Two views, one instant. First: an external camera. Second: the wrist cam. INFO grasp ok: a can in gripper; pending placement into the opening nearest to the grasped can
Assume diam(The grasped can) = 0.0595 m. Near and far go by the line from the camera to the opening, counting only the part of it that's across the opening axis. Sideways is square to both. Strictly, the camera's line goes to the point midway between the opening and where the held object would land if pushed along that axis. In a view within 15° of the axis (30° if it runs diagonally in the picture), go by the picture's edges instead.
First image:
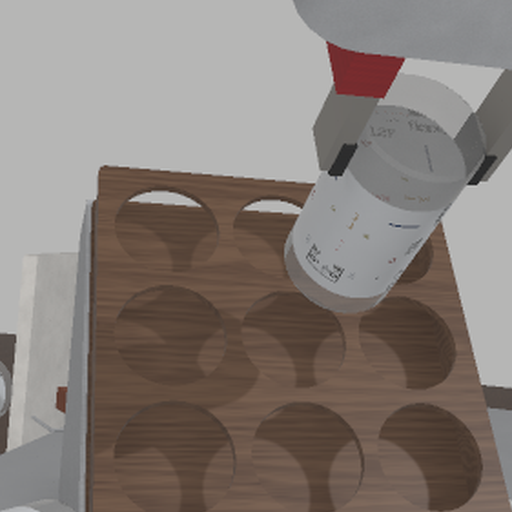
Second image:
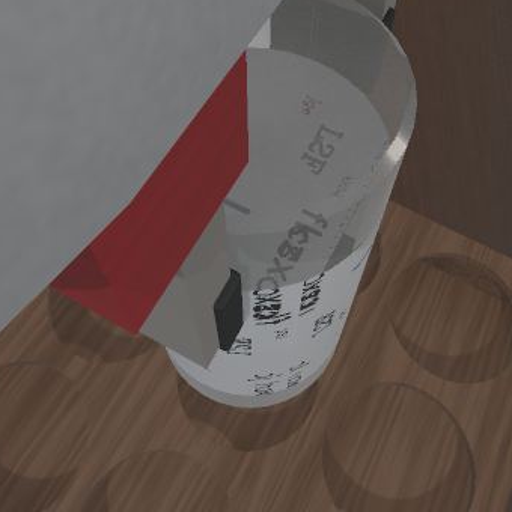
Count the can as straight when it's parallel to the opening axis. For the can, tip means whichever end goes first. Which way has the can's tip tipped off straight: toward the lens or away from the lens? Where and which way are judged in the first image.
Away from the lens, by 2°.

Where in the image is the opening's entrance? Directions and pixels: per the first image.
[294, 337]

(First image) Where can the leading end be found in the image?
[337, 264]

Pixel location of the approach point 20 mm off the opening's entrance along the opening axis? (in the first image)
[304, 321]

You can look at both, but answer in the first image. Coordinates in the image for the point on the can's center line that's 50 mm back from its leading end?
[370, 211]

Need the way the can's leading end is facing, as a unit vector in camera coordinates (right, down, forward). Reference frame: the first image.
[-0.30, 0.57, 0.76]

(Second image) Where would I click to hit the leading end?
[251, 314]

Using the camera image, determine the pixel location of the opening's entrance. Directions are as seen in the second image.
[247, 372]

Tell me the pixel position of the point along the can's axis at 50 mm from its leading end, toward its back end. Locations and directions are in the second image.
[249, 249]

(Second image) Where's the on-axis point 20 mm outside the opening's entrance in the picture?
[248, 360]

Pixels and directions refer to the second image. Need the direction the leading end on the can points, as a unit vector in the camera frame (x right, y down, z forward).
[-0.01, 0.57, 0.82]

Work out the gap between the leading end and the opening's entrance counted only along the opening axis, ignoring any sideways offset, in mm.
80.0 mm

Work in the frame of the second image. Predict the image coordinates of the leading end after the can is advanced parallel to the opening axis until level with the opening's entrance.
[247, 374]

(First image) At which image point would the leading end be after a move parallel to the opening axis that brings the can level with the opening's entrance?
[295, 337]
